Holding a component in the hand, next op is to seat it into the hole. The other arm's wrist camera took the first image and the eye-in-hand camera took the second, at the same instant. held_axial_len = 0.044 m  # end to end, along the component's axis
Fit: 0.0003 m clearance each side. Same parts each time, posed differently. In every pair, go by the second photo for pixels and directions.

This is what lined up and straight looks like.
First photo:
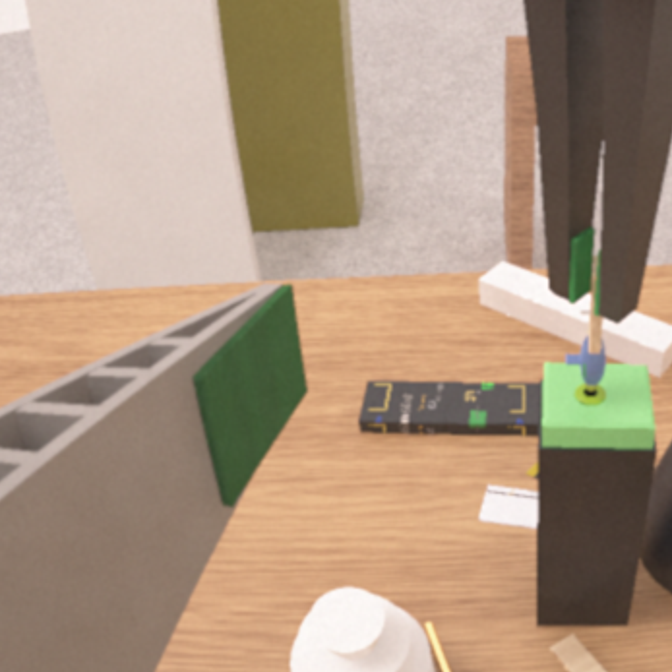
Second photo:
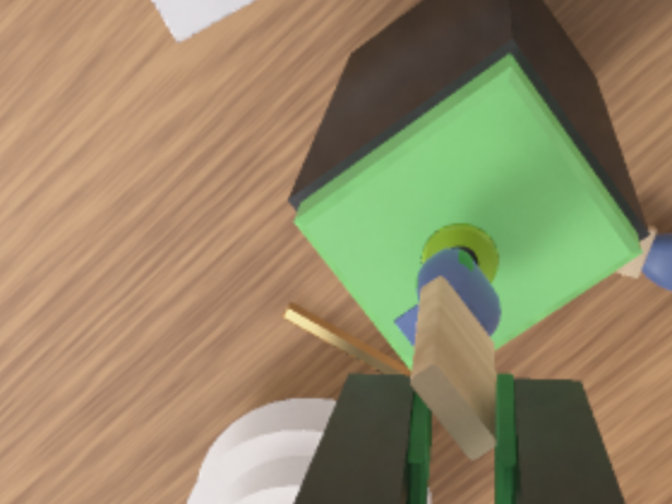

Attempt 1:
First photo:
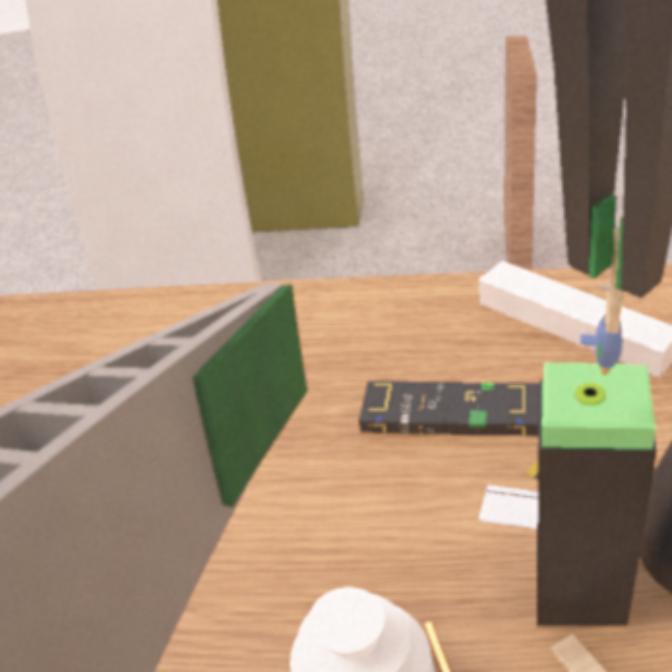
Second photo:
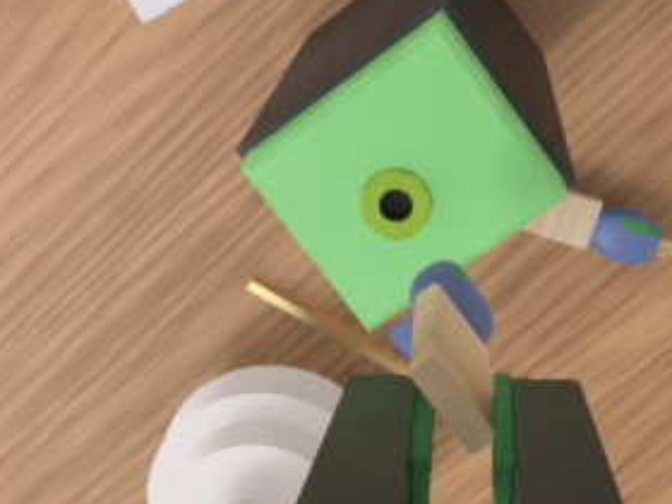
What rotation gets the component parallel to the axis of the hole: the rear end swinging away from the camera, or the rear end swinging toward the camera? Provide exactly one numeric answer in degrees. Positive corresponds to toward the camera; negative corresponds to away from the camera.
-3
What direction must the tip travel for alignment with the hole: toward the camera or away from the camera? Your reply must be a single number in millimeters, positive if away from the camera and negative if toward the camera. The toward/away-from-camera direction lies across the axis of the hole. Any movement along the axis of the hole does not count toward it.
-4.7

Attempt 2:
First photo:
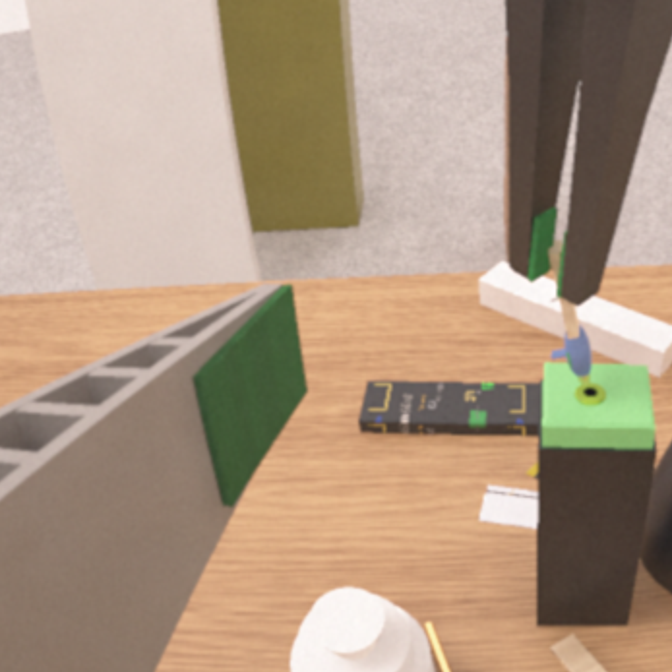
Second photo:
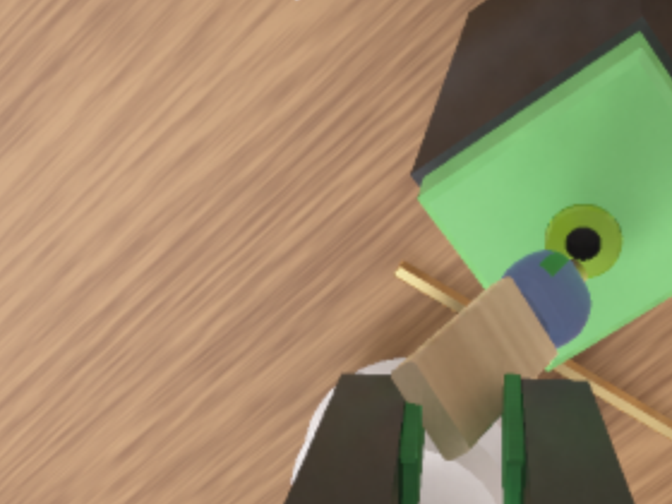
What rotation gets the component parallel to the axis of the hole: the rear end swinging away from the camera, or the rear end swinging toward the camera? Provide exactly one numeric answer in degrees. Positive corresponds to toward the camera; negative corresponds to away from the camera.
-2
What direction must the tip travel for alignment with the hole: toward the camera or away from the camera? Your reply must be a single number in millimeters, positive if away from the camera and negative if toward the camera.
-1.8

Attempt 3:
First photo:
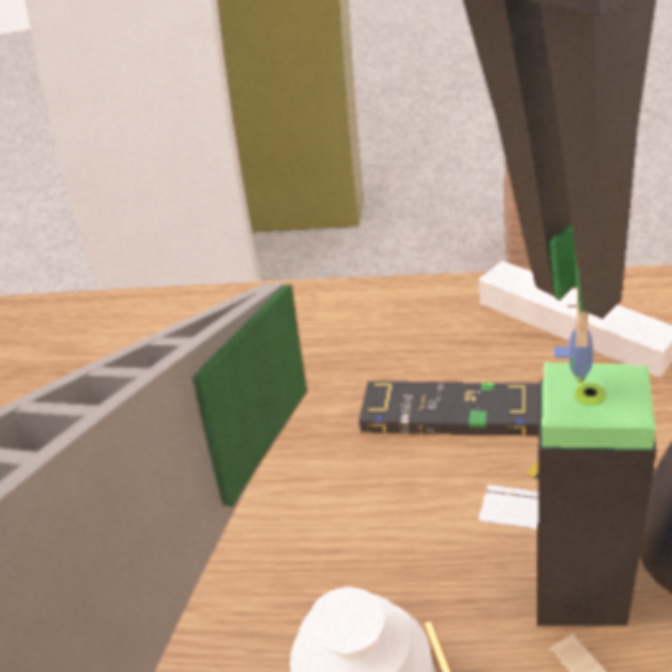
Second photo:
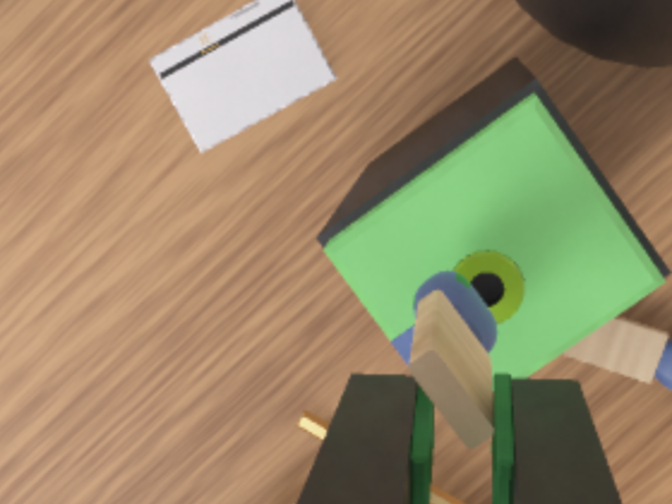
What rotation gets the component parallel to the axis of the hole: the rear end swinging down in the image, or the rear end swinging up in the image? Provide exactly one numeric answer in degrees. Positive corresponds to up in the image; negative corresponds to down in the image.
3
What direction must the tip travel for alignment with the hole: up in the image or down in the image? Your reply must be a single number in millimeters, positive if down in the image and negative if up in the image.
-0.3

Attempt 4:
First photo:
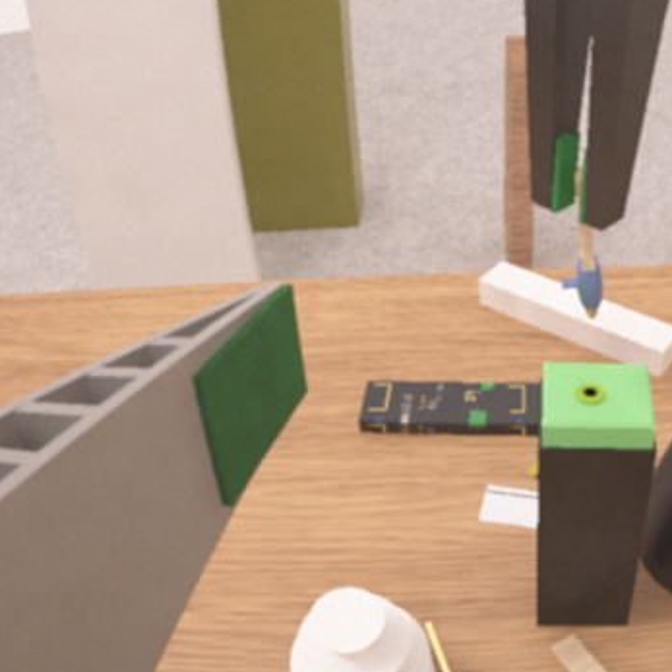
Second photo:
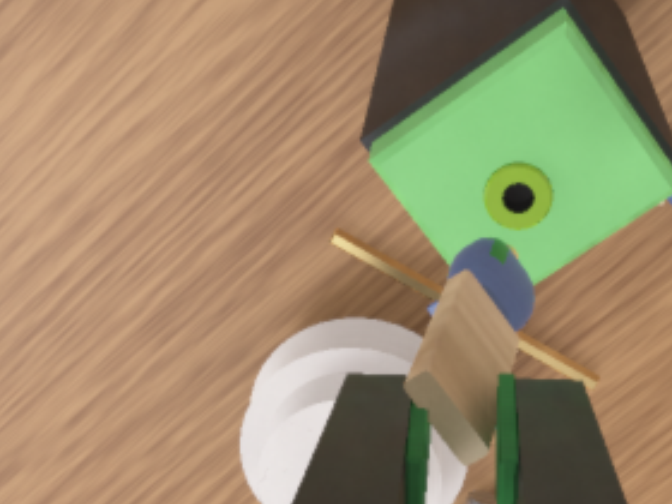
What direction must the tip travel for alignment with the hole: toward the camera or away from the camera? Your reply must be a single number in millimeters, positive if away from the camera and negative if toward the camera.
2.2
